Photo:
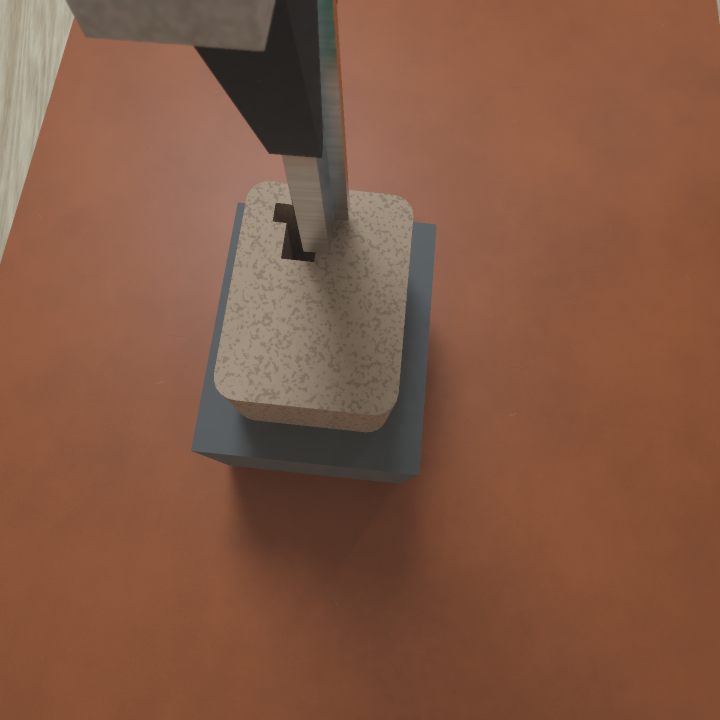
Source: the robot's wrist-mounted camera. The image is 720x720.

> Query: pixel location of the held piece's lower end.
(320, 229)
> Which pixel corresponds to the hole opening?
(301, 232)
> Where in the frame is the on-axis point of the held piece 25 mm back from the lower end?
(311, 172)
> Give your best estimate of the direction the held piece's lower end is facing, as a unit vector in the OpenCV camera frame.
[0.02, 0.37, 0.93]
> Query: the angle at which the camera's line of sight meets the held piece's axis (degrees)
36°
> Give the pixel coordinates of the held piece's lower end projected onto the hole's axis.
(300, 227)
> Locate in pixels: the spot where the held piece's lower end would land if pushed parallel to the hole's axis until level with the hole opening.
(320, 234)
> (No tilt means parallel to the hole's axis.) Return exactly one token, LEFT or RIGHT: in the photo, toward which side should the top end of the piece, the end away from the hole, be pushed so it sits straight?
RIGHT
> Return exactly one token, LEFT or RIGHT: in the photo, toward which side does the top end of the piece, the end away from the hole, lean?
LEFT
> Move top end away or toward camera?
toward
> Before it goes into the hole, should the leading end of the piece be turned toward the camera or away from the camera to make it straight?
away
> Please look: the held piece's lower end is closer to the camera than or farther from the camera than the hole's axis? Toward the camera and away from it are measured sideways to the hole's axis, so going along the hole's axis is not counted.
Closer
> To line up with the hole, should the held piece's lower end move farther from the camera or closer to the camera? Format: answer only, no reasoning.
Farther
